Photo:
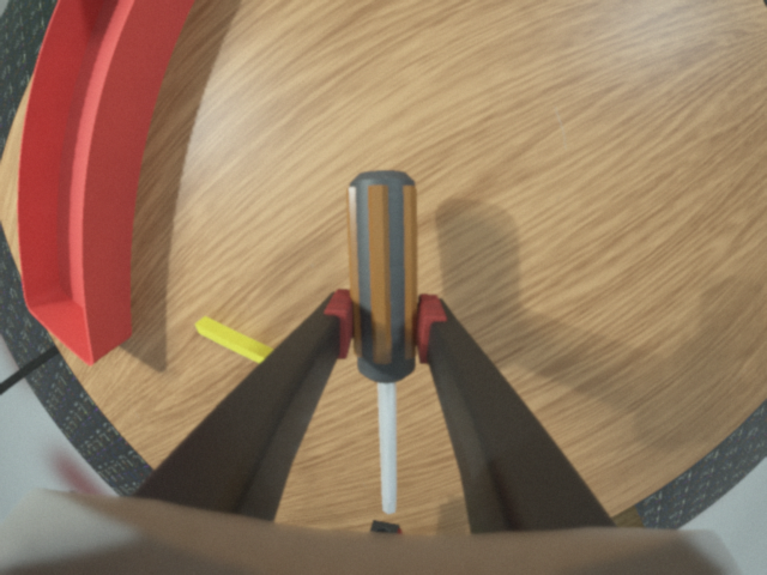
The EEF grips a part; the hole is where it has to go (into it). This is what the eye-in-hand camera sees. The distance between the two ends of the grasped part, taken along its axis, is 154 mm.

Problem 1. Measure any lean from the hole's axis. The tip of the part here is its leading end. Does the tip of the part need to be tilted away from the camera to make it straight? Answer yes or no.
no

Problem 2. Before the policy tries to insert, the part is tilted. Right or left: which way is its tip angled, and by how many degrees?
Right, 5 degrees

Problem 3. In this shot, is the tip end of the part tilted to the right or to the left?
It's tilted to the right.

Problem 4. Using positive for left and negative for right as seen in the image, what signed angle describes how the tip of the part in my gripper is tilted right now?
-5°

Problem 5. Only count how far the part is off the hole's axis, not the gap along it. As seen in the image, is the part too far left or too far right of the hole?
Too far right
